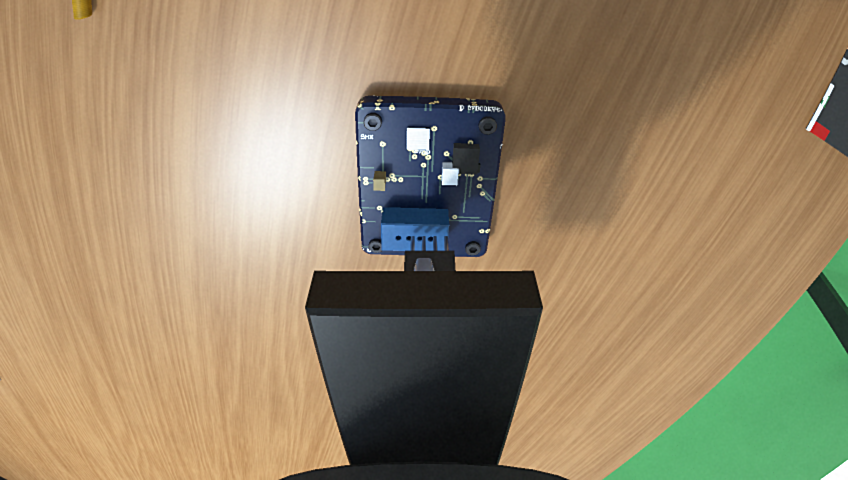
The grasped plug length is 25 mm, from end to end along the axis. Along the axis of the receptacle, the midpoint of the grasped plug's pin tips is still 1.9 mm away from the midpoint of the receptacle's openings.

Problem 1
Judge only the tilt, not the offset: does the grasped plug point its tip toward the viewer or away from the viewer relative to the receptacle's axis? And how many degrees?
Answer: Toward, 3.0°
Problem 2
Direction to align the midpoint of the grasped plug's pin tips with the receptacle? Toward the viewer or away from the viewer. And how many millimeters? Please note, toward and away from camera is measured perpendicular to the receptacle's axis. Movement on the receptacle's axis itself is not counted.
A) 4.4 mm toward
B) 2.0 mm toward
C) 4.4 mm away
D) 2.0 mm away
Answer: D
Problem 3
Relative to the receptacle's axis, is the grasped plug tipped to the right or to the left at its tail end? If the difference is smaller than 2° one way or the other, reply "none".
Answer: none
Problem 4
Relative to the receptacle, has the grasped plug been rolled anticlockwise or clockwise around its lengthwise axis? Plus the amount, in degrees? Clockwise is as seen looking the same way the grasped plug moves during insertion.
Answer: Anticlockwise, 2.0°
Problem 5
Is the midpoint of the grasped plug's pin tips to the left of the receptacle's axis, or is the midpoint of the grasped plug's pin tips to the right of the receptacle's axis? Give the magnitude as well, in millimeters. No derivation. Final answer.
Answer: Right, 4.8 mm
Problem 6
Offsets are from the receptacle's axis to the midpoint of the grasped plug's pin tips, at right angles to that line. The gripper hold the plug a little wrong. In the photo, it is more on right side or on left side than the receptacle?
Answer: Right side
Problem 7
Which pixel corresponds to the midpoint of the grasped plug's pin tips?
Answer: x=429, y=237
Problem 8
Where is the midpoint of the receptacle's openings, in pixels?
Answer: x=414, y=238
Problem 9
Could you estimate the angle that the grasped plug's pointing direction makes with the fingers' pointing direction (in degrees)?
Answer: 3.0°
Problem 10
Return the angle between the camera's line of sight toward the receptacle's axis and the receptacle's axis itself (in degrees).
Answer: 38.4°
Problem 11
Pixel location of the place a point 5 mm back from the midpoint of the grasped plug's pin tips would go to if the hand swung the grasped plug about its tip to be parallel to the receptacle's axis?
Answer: x=429, y=247
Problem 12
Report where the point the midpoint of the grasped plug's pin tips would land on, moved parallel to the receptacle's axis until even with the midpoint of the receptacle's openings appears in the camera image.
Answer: x=429, y=233
